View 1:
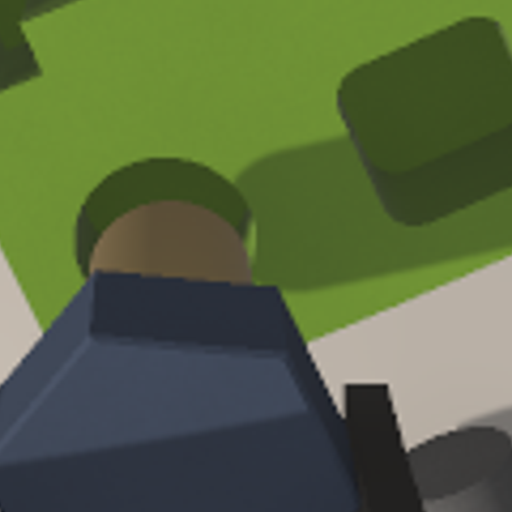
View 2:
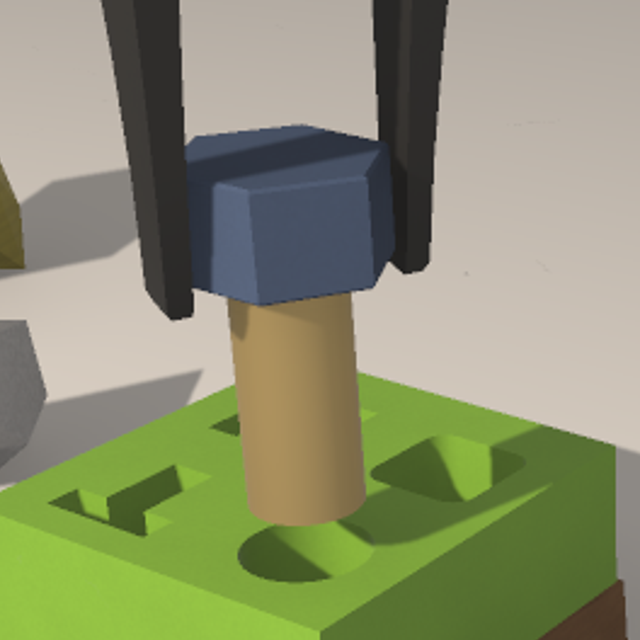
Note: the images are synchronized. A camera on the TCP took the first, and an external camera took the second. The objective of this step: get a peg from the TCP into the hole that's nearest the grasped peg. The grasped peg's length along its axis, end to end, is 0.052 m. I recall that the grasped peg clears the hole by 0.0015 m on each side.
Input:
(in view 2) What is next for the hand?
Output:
It's lined up and straight, so guide it straight in.
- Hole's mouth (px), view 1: (165, 241)
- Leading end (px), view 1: (170, 274)
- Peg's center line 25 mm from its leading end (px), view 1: (170, 366)
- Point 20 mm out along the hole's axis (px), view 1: (164, 307)
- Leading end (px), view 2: (307, 499)
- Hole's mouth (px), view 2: (306, 549)
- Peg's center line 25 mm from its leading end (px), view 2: (293, 341)
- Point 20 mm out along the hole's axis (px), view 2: (295, 427)
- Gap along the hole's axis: 8.6 mm
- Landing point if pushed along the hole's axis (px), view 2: (312, 550)
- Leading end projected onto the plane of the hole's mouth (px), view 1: (170, 247)
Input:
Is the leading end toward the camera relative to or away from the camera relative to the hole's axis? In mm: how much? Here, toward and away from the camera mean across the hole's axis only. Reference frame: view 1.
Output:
0.7 mm away
